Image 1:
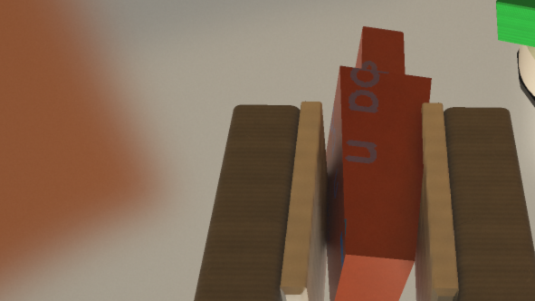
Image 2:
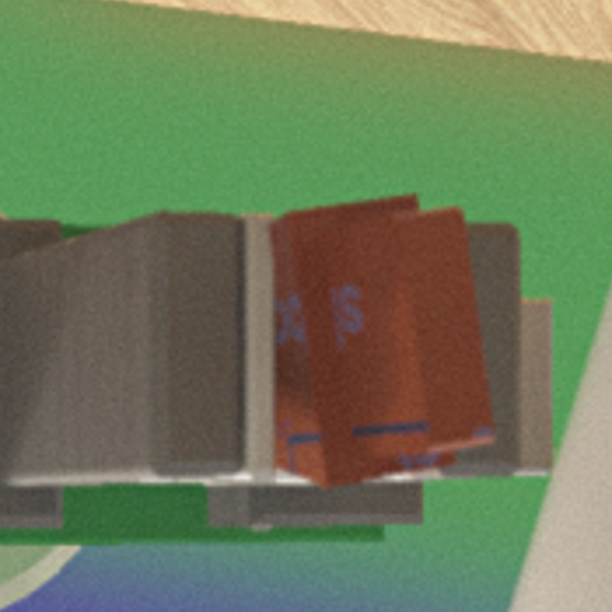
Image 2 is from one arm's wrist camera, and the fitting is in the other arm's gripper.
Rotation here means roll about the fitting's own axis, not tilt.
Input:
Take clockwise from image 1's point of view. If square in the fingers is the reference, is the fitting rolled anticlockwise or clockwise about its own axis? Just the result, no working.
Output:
Clockwise

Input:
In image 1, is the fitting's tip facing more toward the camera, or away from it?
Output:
Away
